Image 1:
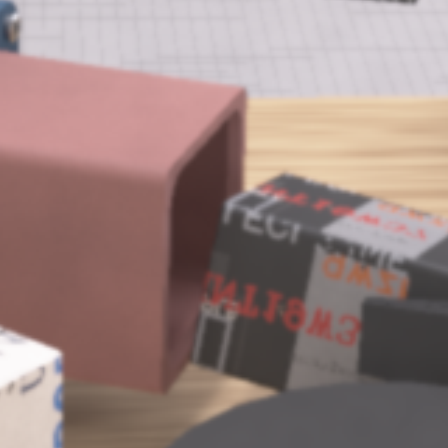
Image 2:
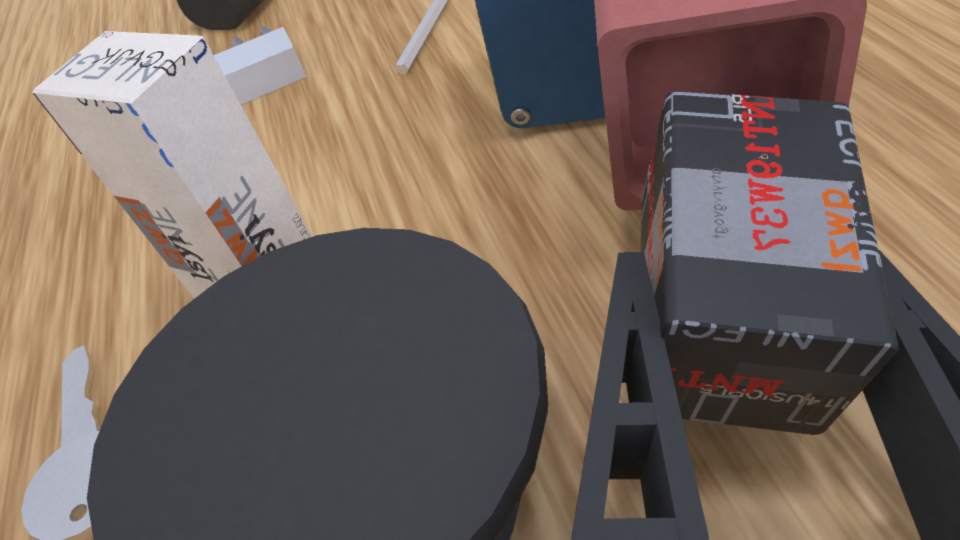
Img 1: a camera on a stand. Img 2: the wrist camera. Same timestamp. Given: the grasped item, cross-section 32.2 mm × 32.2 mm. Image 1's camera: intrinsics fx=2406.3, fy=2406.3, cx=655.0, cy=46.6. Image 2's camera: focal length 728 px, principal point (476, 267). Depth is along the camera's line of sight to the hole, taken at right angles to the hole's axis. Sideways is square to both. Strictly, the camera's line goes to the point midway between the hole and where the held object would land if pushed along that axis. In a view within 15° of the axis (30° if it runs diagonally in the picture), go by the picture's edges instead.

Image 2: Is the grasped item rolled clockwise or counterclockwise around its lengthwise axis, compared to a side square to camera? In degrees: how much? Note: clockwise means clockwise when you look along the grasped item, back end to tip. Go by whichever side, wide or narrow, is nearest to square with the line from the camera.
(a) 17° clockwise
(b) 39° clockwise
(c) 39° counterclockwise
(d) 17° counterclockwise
a
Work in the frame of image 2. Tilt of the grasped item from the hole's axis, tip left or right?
Right
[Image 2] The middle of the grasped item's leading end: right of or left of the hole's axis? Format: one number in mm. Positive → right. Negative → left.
+0.2
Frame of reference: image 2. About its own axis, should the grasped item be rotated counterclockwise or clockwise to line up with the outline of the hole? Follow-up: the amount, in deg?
11° counterclockwise
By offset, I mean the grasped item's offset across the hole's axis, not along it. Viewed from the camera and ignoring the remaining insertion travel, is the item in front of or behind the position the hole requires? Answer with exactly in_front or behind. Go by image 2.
behind
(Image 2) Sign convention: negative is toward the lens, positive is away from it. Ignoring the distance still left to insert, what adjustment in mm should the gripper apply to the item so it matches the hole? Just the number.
-5.7
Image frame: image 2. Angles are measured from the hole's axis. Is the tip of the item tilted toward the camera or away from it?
toward
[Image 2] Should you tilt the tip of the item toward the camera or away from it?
away
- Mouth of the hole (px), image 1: (205, 237)
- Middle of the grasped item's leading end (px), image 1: (238, 265)
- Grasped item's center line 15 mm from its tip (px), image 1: (311, 287)
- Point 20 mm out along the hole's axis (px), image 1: (308, 253)
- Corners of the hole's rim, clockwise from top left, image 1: (239, 113), (234, 282), (170, 366), (174, 186)
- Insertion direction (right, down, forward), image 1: [-0.98, -0.14, 0.12]
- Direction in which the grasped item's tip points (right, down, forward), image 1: [-0.95, -0.26, 0.18]
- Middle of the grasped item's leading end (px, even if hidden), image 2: (735, 158)
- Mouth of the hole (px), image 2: (724, 117)
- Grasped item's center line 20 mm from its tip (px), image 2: (741, 238)
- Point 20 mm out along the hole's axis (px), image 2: (741, 185)
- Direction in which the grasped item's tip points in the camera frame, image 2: [0.15, -0.81, 0.57]
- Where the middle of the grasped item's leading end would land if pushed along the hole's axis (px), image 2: (730, 138)
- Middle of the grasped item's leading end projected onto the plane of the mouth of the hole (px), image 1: (207, 260)
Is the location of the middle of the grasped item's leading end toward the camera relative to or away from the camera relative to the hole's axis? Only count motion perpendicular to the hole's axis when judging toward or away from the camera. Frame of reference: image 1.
Away
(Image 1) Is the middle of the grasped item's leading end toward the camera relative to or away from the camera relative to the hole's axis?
Away
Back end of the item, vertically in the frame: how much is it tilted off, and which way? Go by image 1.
7°, down
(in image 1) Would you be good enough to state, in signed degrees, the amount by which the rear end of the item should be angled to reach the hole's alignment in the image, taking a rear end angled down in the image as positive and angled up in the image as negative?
-7°
